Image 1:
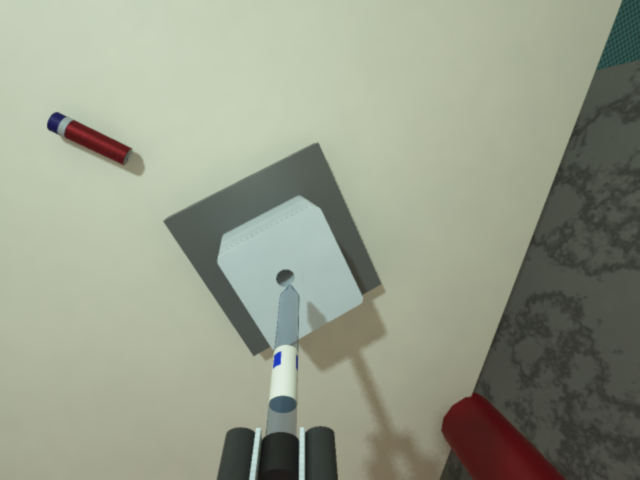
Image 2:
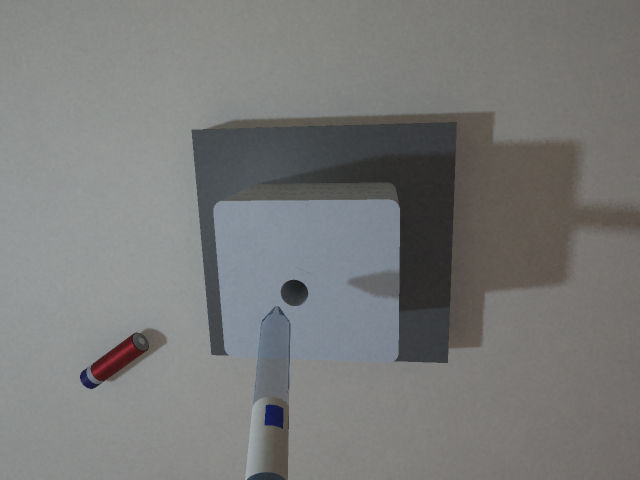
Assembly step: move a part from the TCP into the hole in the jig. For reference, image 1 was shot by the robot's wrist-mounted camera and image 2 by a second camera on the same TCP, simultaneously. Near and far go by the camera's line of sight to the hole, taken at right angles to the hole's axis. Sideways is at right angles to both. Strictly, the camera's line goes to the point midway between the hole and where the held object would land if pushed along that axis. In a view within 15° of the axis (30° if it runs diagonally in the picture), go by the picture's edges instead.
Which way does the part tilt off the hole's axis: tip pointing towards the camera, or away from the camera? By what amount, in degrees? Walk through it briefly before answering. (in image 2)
Tip at [276, 308]
50 mm back along its center line: [270, 407]
If it were straight, that would be at [242, 370]
The difference has a component of 24.2 px away from the camera
At about 2.81 px/mm, that's 24.2 / 2.81 = 8.6 mm
Its rear end leans asin(8.6 / 50) = 10° that way, so its tip points towards the camera
=> 10° towards

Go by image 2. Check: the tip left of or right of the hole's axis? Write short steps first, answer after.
Tip at [276, 308], hole at [294, 293]
Gap along the axis ≈ 23.0 mm
Pushed straight in, it lands at [287, 289]
Its miss has a component of 7.6 px left
Scale that way ≈ 2.21 px/mm
Offset = 7.6 / 2.21 = 3.4 mm
=> left

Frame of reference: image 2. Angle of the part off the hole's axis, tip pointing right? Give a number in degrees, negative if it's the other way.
-16

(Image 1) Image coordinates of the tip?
[290, 286]

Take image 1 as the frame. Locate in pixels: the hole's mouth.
[285, 278]

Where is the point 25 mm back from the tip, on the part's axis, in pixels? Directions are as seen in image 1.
[288, 315]

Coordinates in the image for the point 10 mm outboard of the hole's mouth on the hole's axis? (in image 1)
[287, 283]

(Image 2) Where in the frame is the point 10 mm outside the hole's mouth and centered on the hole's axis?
[290, 300]

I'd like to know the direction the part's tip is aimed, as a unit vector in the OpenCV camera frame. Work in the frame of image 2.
[-0.04, -0.50, 0.87]

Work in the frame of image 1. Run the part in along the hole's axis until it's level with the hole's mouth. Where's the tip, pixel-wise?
[285, 273]

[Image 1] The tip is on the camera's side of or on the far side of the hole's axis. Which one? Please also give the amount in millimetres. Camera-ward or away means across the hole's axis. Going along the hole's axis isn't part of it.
3.3 mm to the camera's side

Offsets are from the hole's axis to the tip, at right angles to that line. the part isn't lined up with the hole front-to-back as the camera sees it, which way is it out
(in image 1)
forward, toward the camera

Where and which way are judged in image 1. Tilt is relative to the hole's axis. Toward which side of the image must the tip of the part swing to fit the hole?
Left

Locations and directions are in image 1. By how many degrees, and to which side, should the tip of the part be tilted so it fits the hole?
15° to the left

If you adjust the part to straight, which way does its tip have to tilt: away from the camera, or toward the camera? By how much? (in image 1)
Away from the camera, 11 degrees

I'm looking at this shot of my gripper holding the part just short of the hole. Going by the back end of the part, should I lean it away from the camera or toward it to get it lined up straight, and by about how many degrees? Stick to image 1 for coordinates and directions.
Toward the camera, 11°
